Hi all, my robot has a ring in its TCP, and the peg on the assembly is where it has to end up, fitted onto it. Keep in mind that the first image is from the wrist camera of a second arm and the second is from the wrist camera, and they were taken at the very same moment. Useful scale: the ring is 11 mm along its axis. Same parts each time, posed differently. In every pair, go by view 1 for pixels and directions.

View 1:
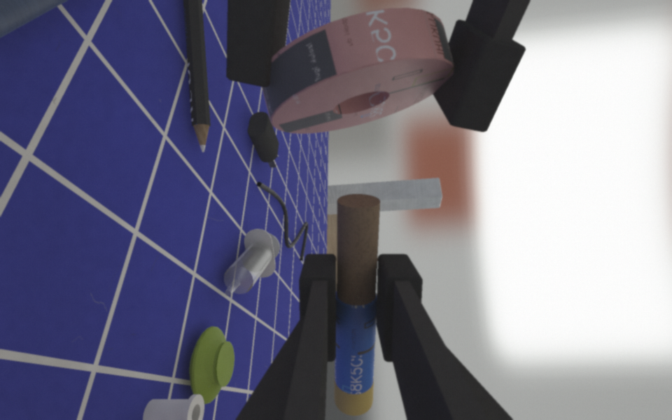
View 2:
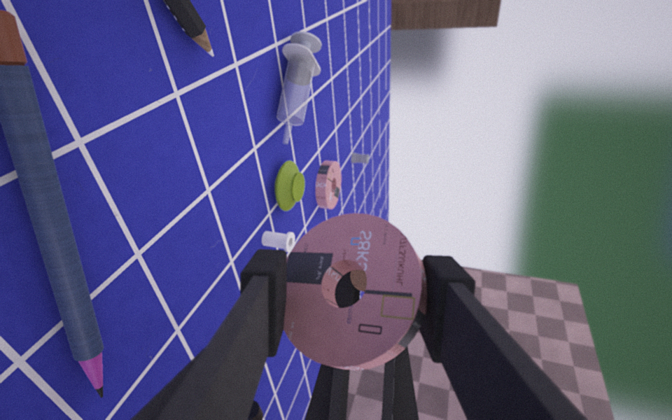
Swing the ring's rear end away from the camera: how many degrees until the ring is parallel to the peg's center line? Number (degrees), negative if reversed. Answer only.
-20.2

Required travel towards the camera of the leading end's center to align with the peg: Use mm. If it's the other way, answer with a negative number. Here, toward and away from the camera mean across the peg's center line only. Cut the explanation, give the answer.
-2.8

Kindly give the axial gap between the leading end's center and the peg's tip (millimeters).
28.9

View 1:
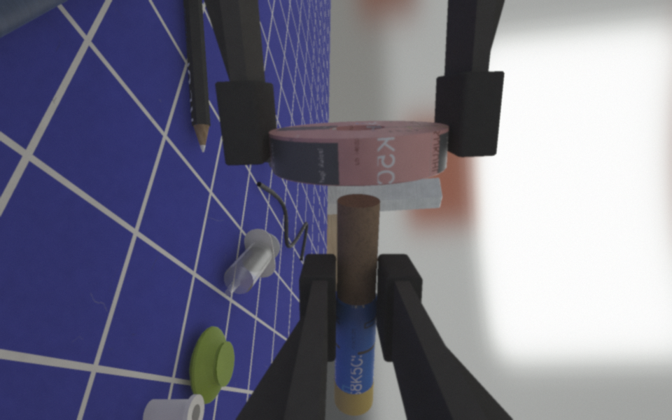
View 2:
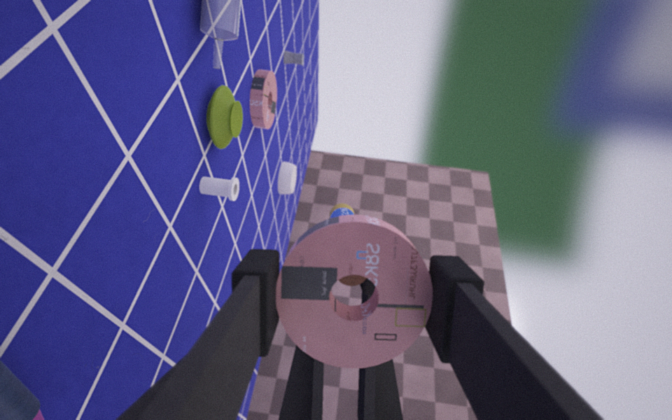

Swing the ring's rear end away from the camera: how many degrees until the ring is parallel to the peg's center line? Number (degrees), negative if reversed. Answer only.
-2.5

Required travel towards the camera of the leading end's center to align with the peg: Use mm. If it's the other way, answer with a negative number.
-0.7

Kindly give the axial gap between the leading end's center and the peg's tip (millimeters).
11.1
